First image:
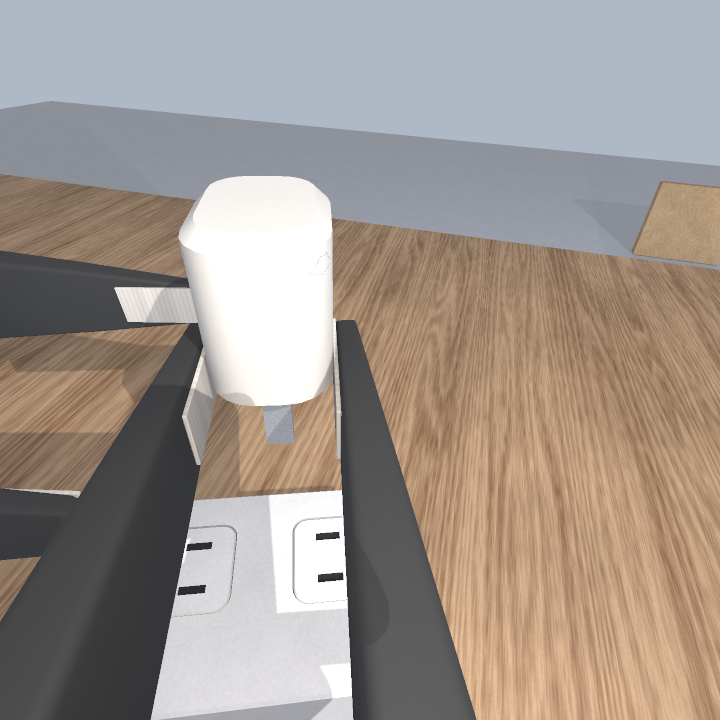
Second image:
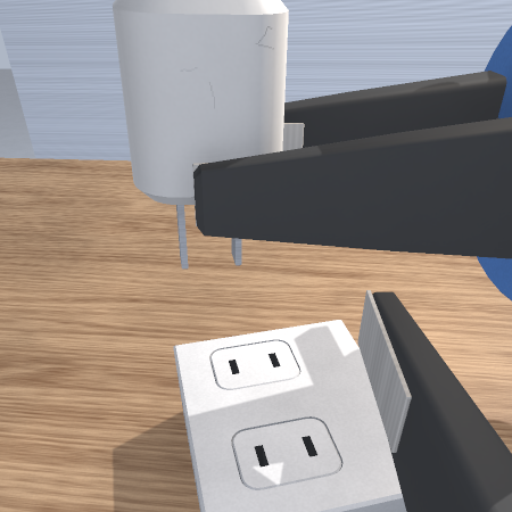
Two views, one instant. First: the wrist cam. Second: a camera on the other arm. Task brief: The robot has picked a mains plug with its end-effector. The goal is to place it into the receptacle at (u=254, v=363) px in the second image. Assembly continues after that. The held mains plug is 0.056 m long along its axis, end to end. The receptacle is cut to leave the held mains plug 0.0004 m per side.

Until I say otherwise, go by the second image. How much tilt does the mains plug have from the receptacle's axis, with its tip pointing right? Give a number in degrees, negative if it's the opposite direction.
-3

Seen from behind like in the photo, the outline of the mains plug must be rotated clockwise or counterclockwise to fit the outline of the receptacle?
counterclockwise

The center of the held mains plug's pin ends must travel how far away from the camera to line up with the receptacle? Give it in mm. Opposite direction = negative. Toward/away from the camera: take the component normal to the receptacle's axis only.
+12.6

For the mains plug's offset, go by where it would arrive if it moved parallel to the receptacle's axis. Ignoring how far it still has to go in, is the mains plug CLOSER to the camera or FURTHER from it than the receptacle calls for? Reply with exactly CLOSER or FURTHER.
CLOSER

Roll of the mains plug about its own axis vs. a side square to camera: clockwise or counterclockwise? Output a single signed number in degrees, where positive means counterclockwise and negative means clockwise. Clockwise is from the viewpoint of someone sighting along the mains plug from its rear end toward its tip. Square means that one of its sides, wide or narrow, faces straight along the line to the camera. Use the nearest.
+5
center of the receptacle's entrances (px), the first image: (329, 555)
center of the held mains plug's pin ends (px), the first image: (282, 422)
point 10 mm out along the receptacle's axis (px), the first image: (329, 535)
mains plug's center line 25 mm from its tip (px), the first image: (274, 342)
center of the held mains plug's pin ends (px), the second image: (210, 261)
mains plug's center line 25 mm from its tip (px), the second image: (206, 158)
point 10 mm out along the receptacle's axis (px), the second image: (253, 337)
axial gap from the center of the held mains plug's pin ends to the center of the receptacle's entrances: 42.4 mm
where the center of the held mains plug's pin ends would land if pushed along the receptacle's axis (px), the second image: (223, 393)
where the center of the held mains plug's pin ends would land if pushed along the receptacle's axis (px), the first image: (290, 523)
